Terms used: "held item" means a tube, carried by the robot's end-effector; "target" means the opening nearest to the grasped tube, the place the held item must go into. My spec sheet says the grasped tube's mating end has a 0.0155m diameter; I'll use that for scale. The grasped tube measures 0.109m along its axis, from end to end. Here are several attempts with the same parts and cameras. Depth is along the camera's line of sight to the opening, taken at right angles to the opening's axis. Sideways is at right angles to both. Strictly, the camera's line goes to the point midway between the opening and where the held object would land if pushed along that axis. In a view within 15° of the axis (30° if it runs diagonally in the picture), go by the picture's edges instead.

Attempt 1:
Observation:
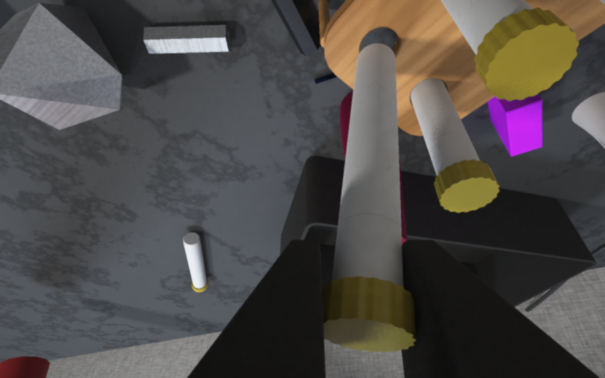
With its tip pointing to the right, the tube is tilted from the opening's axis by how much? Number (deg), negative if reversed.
8
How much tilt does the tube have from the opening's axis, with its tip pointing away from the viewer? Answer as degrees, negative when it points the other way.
4
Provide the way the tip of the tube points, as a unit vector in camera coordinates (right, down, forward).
[0.15, -0.75, 0.64]
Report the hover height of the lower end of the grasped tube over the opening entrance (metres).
0.005 m

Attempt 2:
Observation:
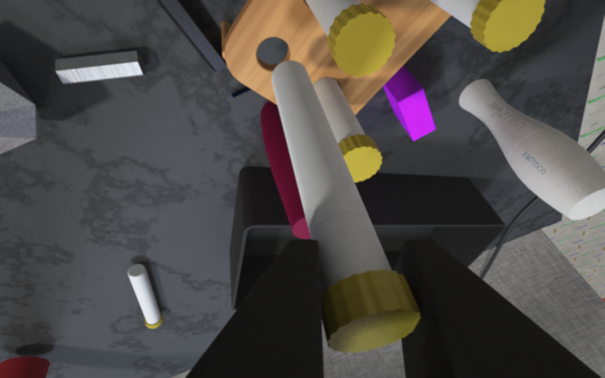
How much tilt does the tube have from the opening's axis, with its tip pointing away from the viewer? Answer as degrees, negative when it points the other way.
0
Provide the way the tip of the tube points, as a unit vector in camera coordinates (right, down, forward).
[-0.19, -0.70, 0.69]
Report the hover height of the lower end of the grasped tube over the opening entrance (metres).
0.025 m

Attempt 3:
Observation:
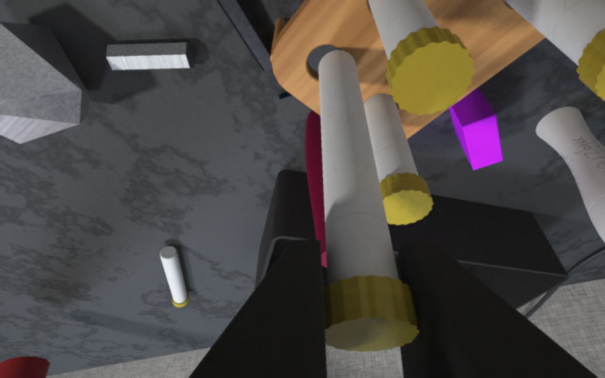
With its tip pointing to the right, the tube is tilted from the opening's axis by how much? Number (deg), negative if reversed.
0
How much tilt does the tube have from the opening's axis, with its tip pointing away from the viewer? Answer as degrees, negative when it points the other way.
0
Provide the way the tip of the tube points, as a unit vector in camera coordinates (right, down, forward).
[0.00, -0.74, 0.67]
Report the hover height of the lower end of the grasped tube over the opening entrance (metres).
0.002 m

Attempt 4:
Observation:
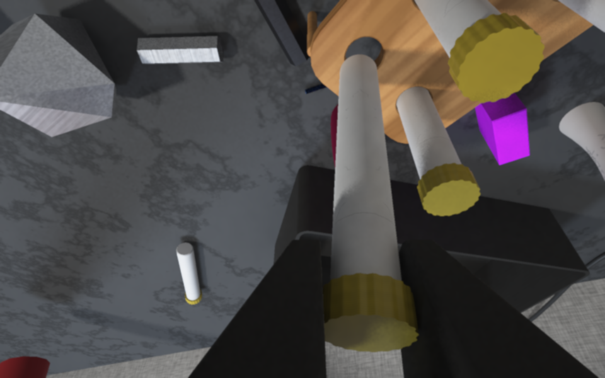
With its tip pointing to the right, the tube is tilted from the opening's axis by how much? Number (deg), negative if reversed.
4
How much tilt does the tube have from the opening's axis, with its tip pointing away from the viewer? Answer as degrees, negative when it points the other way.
3
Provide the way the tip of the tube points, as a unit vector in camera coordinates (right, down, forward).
[0.09, -0.72, 0.69]
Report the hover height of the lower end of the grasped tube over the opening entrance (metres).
0.005 m

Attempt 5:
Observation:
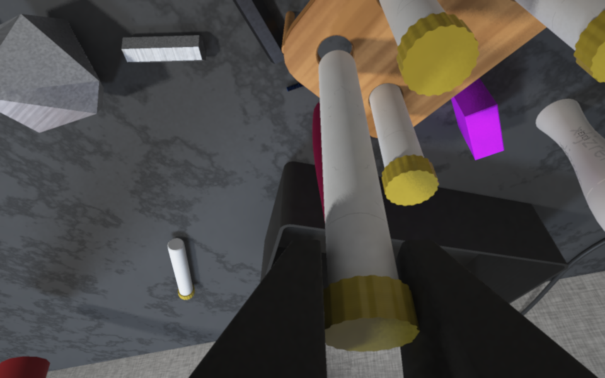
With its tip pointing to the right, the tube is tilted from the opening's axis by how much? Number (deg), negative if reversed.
0
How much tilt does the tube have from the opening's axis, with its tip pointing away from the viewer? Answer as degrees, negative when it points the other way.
0
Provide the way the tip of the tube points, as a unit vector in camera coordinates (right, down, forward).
[0.00, -0.74, 0.67]
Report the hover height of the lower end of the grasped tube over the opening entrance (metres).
0.012 m

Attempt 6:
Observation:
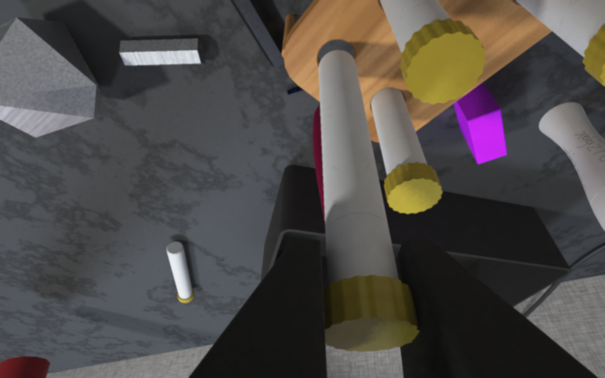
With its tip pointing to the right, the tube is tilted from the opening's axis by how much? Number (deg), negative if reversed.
0
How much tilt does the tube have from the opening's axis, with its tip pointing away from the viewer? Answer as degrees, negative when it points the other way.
0
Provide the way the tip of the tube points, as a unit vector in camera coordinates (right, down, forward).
[0.00, -0.74, 0.67]
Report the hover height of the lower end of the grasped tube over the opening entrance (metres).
0.008 m

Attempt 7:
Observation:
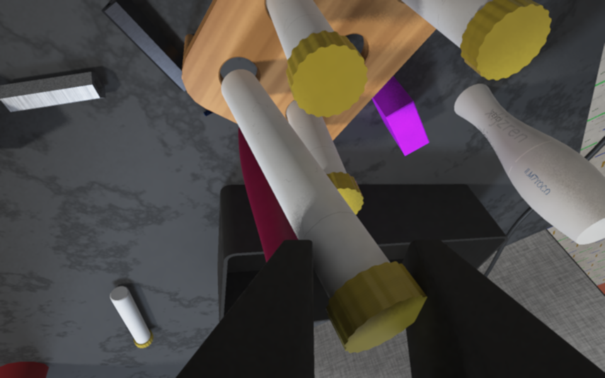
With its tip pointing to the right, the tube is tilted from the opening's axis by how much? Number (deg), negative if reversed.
-12
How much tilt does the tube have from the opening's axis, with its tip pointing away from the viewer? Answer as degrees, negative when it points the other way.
2
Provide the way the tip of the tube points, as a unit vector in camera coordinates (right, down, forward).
[-0.41, -0.64, 0.65]
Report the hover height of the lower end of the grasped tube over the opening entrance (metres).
0.004 m

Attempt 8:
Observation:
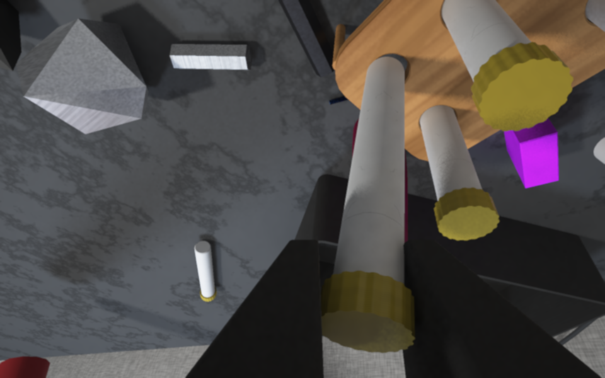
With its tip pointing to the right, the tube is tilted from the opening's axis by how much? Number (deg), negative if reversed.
6
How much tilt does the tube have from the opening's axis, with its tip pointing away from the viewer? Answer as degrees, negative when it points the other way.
2
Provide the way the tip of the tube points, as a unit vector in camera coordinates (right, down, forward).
[0.20, -0.71, 0.68]
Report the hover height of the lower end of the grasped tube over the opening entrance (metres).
0.001 m
